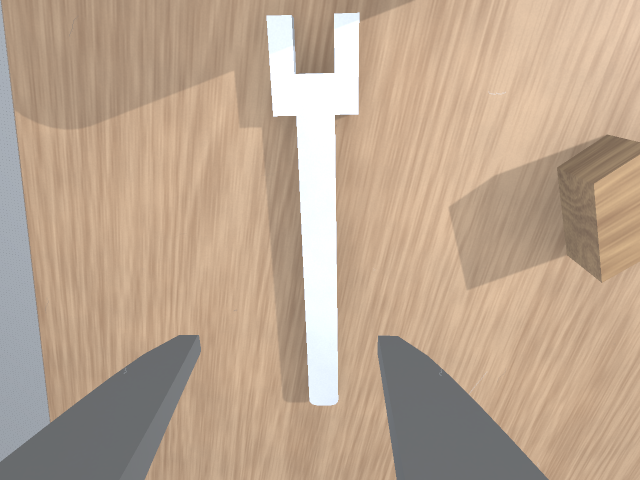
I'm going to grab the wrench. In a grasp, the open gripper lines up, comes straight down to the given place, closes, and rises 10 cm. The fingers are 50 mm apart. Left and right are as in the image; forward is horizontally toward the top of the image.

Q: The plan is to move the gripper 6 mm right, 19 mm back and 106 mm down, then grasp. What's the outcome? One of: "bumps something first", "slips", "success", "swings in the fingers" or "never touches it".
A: success
